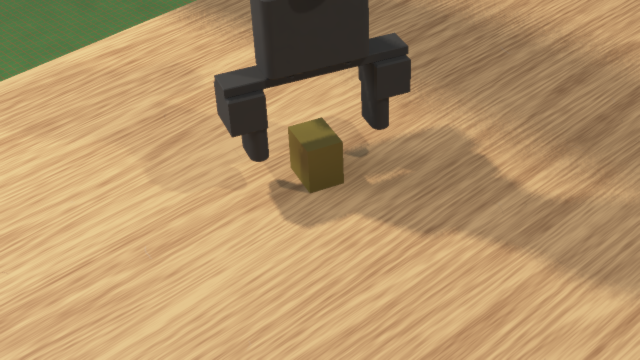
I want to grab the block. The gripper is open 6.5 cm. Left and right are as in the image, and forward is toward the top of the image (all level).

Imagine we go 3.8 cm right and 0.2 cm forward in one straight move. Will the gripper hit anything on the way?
Yes
